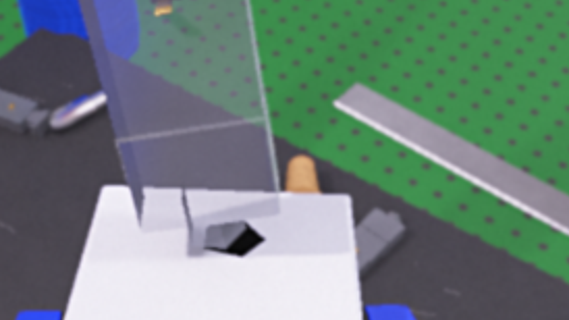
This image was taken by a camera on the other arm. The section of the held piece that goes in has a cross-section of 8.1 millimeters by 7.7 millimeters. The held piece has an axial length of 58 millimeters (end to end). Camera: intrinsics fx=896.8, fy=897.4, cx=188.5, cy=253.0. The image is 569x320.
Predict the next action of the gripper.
Tilt the held piece's tail end 10° right, pivoting on its tip. Roll it 3° clockwise, as seen from its tail end. Shift the held piece 2.3 mm right and 2.1 mm farther from the camera. Then push it straight in.
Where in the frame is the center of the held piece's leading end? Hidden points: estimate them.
[216, 233]
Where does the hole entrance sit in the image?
[232, 238]
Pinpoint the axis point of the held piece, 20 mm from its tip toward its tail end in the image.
[189, 109]
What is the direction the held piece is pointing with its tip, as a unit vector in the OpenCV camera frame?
[0.19, 0.79, 0.58]
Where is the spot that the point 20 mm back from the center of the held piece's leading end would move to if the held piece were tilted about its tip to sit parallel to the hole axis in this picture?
[217, 107]
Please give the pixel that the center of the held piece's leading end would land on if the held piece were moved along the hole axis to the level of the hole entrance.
[216, 246]
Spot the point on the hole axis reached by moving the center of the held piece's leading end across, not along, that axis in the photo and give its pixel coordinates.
[233, 225]
